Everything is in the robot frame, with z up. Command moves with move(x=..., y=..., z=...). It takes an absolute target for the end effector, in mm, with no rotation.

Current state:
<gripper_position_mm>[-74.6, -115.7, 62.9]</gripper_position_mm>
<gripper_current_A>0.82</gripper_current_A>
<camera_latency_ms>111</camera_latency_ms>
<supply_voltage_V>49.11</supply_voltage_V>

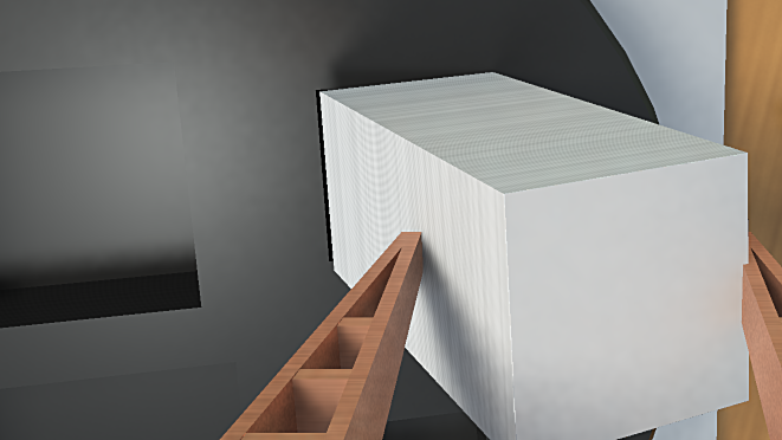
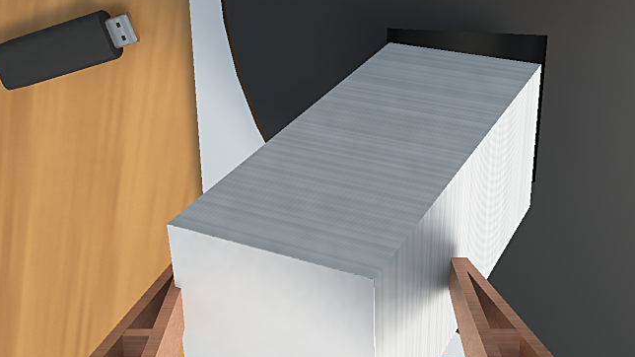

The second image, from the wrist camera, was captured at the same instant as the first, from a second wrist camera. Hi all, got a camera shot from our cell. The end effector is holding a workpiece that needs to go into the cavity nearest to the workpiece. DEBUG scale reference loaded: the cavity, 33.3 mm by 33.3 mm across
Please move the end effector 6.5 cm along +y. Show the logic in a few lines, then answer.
Now at [-74.6, -115.7, 62.9]
Move by [0.0, 65.0, 0.0]
x: -74.6 + 0.0 = -74.6
y: -115.7 + 65.0 = -50.7
z: 62.9 + 0.0 = 62.9
Answer: move(x=-74.6, y=-50.7, z=62.9)
